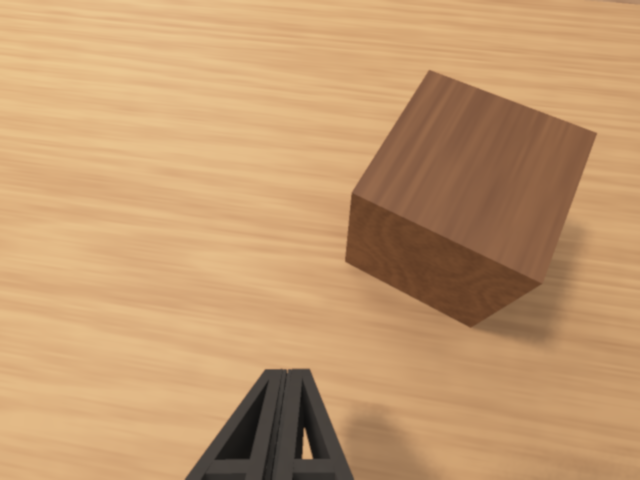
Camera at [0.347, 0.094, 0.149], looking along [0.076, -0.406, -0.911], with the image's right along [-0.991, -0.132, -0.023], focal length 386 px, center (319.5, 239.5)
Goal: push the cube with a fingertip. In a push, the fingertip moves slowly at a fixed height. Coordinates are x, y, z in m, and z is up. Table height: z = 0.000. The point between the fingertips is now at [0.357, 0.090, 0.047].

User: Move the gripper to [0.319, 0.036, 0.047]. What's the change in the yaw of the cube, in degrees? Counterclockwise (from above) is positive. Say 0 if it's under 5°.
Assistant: 0

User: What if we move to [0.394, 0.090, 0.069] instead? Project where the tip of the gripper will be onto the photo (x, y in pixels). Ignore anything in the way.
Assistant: [99, 361]

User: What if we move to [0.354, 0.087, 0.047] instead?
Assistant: [303, 379]

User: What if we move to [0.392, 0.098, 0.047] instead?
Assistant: [141, 408]
